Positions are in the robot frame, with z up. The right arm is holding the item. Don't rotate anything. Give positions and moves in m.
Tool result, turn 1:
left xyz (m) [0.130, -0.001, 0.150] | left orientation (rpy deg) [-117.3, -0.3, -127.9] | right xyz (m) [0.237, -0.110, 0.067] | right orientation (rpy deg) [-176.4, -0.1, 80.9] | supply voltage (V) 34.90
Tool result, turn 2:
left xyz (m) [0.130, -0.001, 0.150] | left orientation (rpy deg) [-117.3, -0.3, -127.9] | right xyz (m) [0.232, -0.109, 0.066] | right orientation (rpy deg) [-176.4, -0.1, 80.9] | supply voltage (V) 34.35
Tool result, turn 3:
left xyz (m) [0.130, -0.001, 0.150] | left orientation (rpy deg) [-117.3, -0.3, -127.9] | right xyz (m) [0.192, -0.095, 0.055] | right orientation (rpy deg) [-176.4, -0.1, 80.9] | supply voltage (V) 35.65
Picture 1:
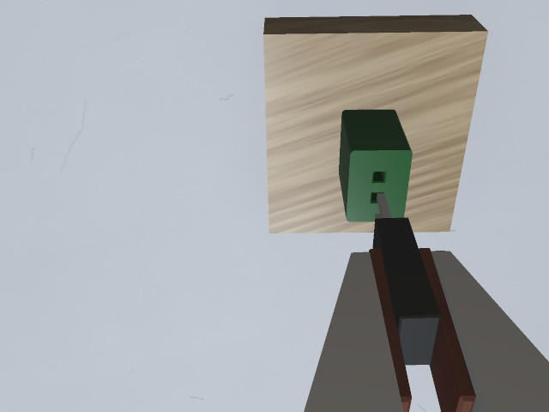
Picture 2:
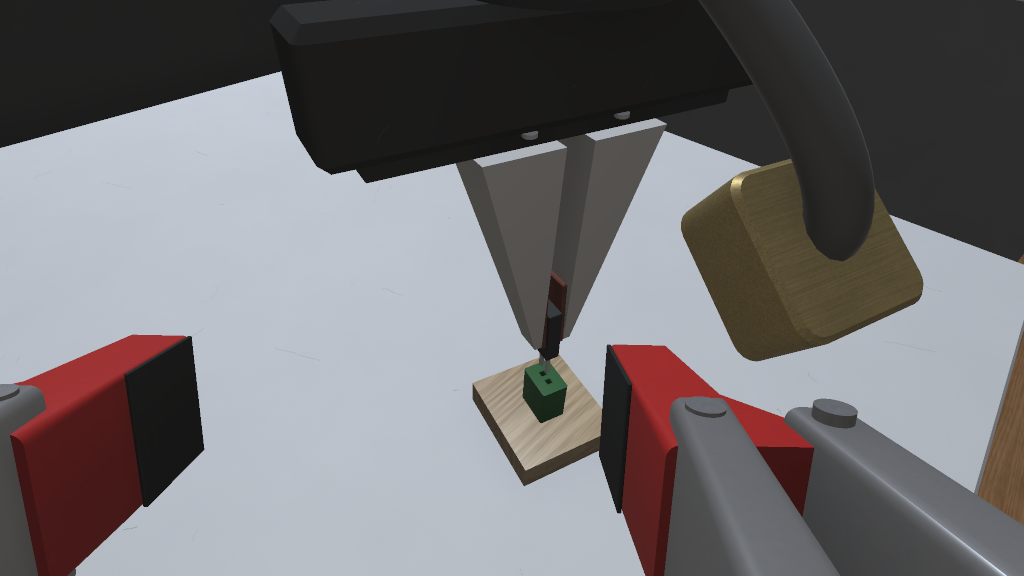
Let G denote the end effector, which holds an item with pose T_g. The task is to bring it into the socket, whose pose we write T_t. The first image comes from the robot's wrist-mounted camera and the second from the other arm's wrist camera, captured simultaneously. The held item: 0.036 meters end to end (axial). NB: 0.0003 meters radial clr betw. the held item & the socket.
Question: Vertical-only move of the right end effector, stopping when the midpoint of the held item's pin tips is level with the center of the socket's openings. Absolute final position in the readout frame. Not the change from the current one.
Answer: [0.192, -0.095, 0.051]

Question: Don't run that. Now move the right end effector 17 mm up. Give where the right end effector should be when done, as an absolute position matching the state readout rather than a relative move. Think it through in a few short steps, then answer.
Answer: Now at [0.192, -0.095, 0.055]
Move by [0.000, 0.000, 0.017]
x: 0.192 + 0.000 = 0.192
y: -0.095 + 0.000 = -0.095
z: 0.055 + 0.017 = 0.072
=> [0.192, -0.095, 0.072]

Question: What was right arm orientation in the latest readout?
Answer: [-176.4, -0.1, 80.9]
